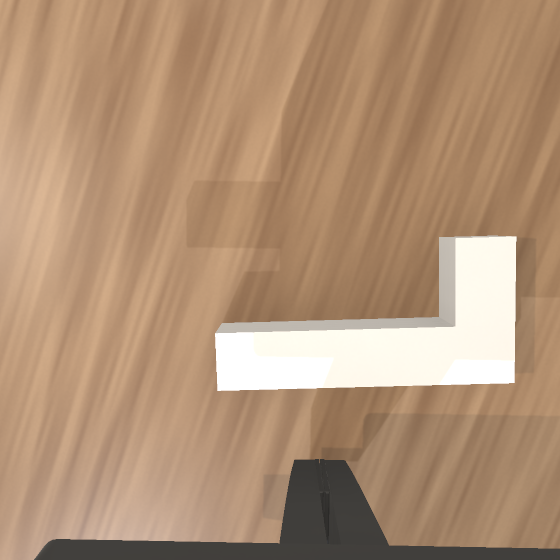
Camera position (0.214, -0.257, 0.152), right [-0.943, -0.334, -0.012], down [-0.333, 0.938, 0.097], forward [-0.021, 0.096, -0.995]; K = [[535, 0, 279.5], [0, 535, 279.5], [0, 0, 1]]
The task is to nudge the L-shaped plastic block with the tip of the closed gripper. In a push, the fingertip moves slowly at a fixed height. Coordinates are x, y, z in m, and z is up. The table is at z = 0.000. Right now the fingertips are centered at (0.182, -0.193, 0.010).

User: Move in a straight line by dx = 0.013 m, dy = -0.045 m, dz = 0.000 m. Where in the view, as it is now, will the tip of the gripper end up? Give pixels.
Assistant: (331, 318)

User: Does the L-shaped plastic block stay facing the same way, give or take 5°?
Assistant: No.

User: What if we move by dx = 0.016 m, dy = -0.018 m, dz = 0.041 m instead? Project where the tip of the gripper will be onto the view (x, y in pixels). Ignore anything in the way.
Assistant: (285, 480)
